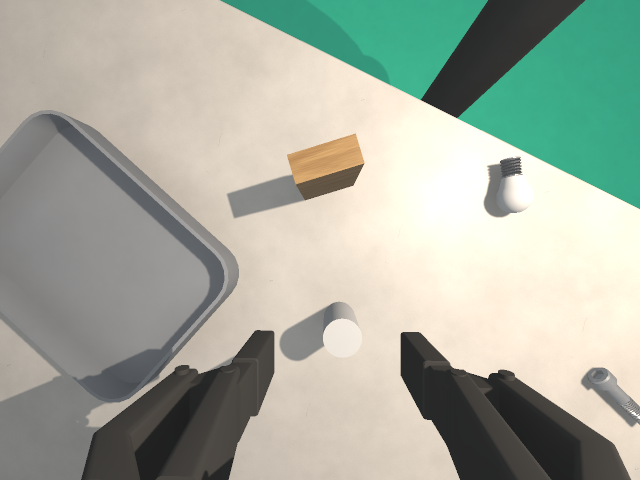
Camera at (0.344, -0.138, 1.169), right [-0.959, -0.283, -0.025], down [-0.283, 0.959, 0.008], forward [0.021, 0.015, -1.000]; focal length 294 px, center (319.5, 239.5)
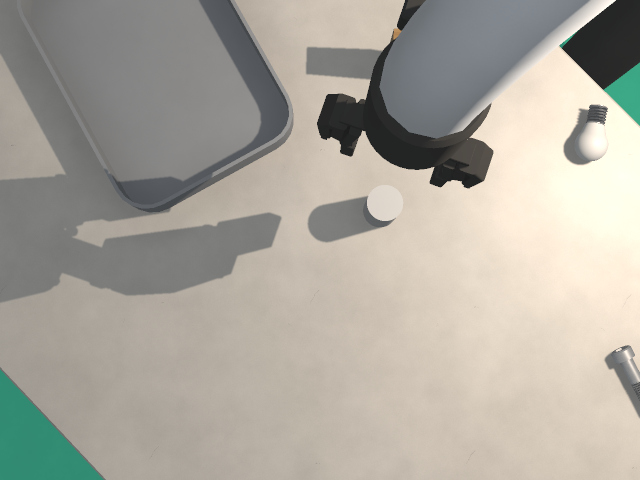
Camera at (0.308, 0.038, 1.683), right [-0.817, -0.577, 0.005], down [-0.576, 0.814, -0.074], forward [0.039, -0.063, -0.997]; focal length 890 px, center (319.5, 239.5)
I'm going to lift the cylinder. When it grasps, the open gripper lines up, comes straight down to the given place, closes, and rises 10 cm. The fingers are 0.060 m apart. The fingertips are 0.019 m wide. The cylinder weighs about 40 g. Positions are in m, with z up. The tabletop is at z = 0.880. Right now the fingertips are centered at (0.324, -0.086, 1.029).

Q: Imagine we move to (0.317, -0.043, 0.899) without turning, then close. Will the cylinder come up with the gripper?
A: No.
